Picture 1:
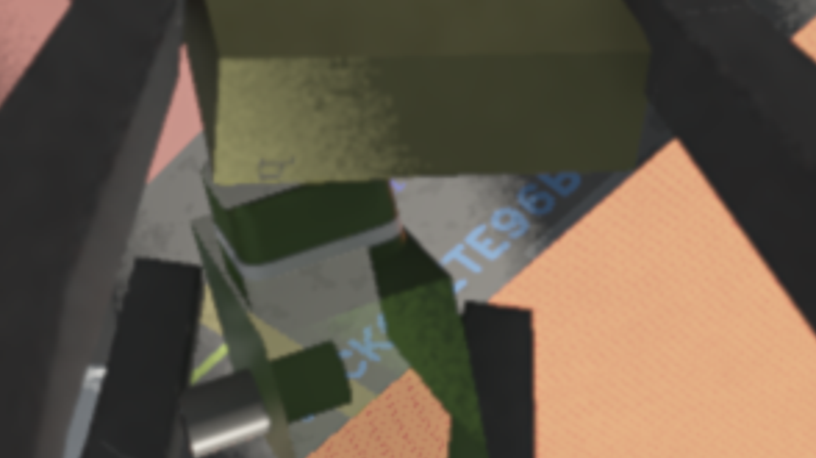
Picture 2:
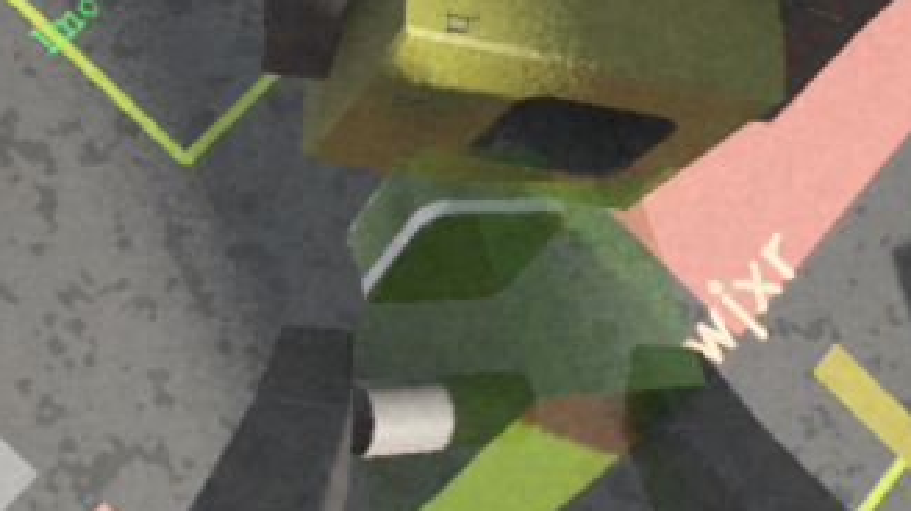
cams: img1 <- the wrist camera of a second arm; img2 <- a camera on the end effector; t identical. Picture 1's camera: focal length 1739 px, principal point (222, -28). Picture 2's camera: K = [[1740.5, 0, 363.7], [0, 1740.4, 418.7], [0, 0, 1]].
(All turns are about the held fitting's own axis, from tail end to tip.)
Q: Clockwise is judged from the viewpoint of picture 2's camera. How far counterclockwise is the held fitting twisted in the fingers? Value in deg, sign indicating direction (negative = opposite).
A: -22
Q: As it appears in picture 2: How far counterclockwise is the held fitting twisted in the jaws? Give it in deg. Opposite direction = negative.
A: -22
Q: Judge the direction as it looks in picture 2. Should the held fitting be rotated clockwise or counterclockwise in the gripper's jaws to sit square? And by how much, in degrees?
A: 22° counterclockwise
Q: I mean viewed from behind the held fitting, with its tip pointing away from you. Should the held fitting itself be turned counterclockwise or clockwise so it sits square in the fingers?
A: Counterclockwise
